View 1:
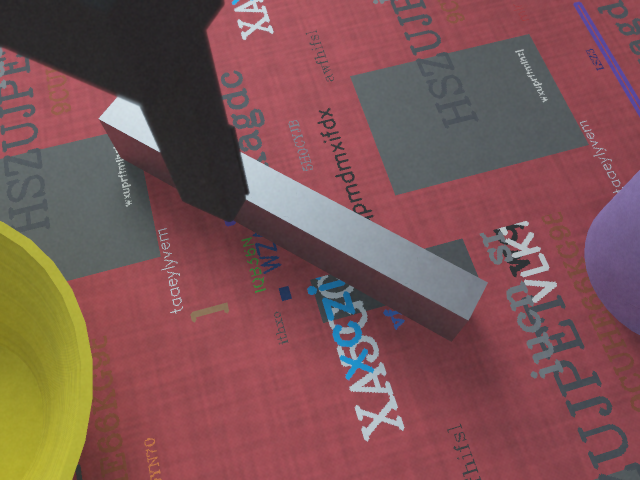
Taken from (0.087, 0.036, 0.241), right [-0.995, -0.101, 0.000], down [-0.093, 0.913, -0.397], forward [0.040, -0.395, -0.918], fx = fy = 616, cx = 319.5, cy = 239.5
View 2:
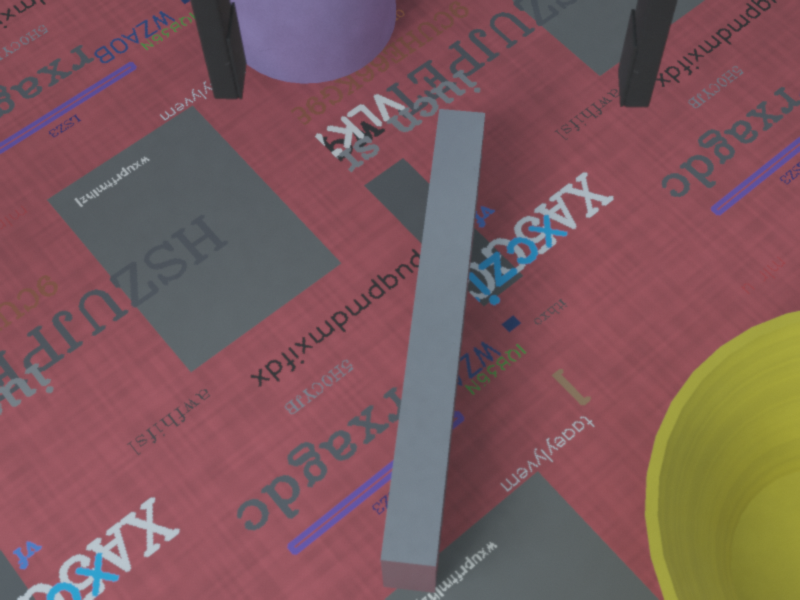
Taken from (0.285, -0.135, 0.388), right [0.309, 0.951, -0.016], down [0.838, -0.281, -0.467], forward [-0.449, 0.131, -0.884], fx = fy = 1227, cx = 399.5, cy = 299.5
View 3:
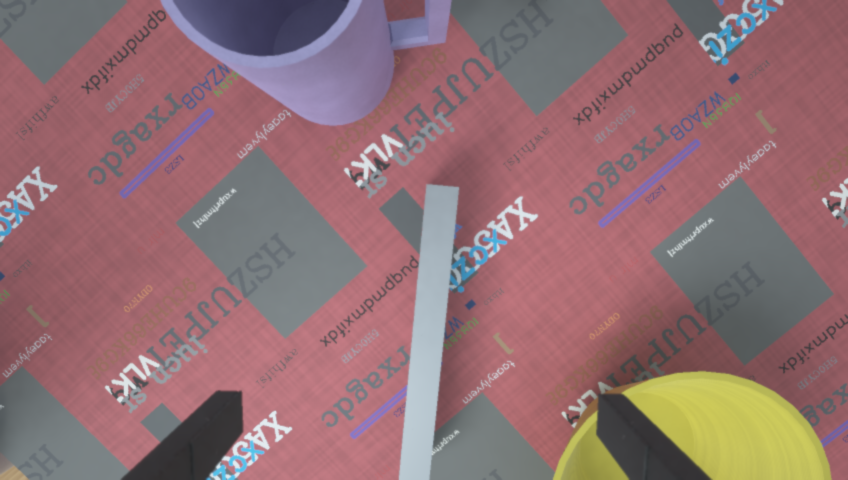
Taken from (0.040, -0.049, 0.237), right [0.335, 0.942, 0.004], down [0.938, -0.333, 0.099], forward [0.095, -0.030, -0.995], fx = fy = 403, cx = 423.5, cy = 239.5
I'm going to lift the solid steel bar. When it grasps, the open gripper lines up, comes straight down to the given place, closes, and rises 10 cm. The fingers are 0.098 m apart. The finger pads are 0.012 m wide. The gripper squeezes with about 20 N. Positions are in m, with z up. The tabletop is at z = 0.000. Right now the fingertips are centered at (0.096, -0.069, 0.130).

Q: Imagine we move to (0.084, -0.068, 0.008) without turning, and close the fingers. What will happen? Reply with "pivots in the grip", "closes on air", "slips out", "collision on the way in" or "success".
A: success

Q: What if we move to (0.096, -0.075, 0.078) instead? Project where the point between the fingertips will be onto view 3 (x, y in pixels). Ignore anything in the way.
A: (406, 350)

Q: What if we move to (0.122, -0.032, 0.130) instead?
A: (574, 455)
